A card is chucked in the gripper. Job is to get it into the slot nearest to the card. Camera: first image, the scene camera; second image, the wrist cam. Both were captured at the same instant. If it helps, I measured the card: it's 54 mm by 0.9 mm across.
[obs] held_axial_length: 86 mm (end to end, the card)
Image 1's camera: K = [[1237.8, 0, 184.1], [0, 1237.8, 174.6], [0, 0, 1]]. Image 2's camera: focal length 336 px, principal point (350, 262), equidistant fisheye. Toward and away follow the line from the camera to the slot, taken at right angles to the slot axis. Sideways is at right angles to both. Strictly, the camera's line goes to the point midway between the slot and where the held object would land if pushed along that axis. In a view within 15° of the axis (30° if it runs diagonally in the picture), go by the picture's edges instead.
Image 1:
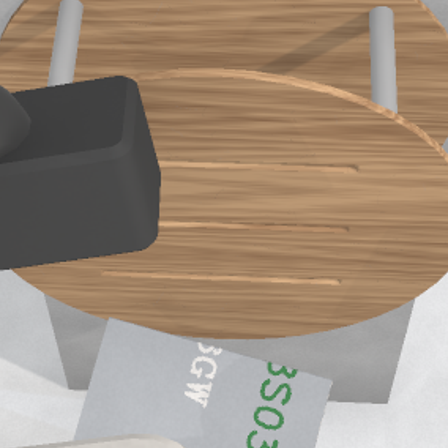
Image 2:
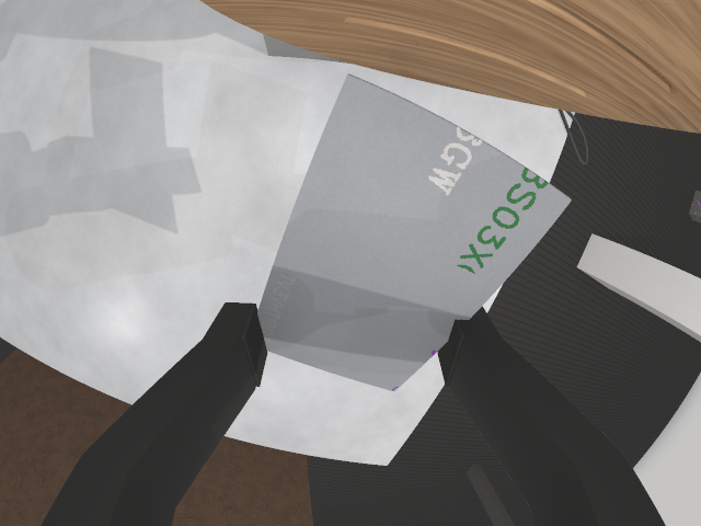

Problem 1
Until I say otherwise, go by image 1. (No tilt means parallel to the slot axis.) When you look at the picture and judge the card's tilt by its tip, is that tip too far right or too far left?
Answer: The tip is too far right.

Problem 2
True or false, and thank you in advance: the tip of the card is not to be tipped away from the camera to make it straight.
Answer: False

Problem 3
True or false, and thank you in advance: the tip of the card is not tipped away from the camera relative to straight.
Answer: True

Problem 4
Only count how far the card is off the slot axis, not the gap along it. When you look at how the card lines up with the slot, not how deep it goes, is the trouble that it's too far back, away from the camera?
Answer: Yes
